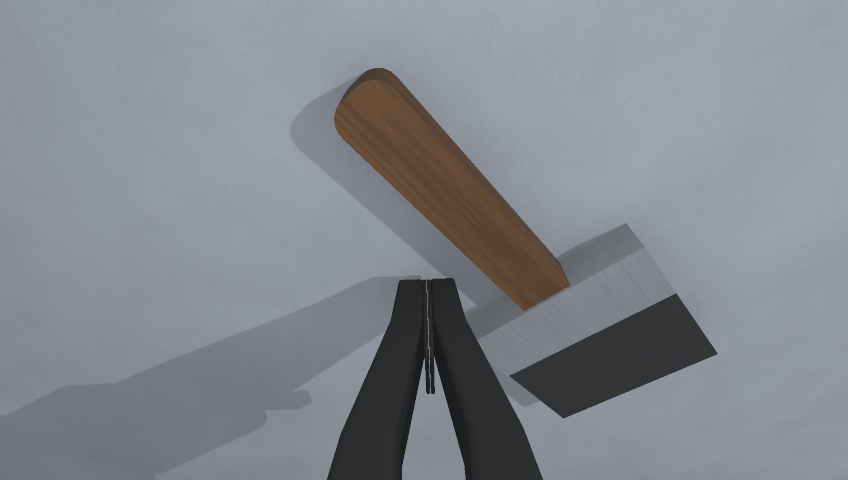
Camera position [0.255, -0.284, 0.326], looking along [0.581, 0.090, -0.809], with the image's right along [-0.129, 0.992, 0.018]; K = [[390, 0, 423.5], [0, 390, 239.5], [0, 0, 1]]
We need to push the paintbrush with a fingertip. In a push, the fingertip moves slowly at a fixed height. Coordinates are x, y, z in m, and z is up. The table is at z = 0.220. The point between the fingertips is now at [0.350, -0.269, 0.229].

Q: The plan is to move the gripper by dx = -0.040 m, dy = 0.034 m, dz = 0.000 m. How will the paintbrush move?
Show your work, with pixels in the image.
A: The push goes from [427, 298] to [559, 210].
In the image, it goes mostly right.
The center of mass is at [557, 302]. Projected to the push's height, it's at [559, 307].
The push's line passes above the center of mass.
Pushing right, above the center of mass, turns it clockwise.
Answer: It slides, and turns clockwise by about 30° (seen from above).
